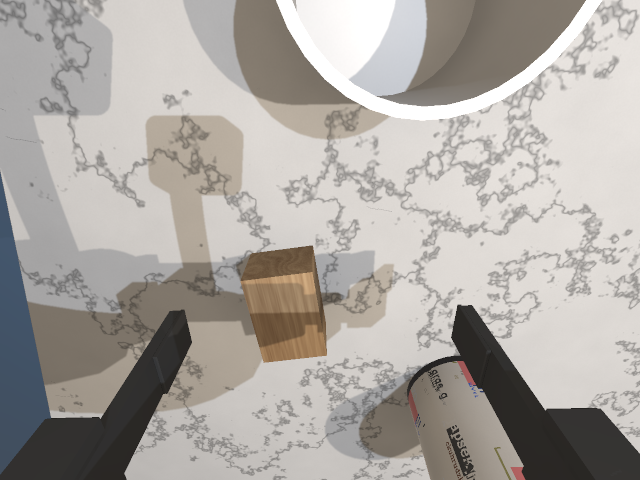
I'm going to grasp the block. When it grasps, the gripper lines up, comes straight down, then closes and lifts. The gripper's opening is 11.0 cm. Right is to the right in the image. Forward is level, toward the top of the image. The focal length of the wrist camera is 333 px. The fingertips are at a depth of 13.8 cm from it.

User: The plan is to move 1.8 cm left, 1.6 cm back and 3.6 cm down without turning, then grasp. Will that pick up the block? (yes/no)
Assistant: yes

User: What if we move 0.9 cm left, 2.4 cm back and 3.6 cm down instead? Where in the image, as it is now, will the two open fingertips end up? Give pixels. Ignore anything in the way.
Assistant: [202, 317] and [405, 313]

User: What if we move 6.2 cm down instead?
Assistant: [225, 256] and [414, 252]

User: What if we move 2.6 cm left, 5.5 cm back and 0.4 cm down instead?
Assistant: [157, 407] and [378, 403]

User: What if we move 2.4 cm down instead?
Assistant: [206, 292] and [435, 288]

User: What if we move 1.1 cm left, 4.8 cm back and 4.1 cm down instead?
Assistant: [208, 344] and [395, 340]

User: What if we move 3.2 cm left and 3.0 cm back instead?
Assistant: [128, 378] and [371, 373]

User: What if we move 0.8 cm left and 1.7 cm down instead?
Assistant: [183, 301] and [421, 296]

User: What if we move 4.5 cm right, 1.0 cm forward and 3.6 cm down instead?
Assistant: [299, 262] and [518, 258]
